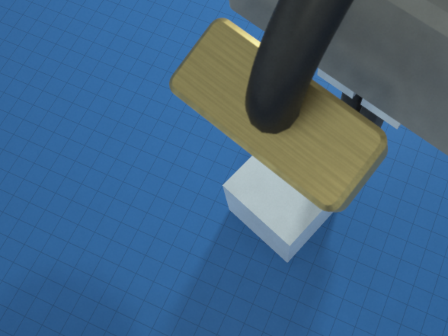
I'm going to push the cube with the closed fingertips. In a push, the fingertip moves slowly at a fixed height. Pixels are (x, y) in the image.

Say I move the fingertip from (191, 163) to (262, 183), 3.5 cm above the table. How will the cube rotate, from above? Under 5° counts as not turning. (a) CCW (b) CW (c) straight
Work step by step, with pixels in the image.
In the image, it goes mostly right.
The center of mass is at (285, 195). Projected to the push's height, it's at (285, 190).
The push's line passes through the center of mass.
Pushing right, through the center of mass, slides it with almost no turn.
Answer: c
